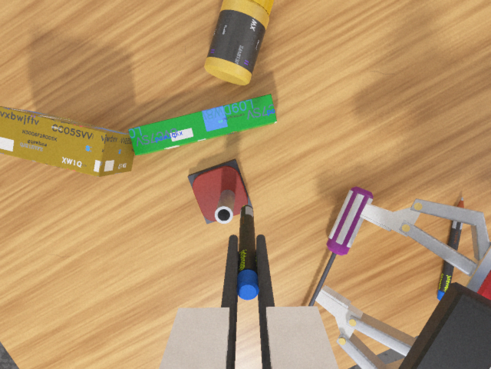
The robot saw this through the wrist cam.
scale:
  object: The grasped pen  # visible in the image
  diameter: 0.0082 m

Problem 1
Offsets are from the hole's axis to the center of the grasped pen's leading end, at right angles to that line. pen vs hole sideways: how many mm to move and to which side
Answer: 15.0 mm, left
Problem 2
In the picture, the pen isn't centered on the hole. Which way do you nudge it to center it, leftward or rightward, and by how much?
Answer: Leftward, 15.0 mm
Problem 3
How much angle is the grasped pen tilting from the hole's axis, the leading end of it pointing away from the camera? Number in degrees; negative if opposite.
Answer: -2
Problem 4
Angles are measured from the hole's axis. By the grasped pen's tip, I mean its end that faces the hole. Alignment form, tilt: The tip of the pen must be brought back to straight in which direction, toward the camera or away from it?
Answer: The tip must be brought back 2° away from the camera.
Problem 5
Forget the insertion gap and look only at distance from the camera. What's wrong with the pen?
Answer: Too close to the camera.
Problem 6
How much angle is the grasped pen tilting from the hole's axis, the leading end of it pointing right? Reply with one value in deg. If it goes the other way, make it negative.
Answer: 0
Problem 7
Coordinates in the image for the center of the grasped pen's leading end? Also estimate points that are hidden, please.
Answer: [246, 204]
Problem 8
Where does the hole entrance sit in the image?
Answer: [223, 215]
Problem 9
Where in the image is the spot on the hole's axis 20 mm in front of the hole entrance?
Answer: [221, 225]
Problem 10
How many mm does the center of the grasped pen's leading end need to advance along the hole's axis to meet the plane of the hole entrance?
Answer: 14.7 mm
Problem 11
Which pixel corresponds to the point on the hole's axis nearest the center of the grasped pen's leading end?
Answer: [222, 222]
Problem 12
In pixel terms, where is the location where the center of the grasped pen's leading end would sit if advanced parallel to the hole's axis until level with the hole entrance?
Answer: [246, 198]
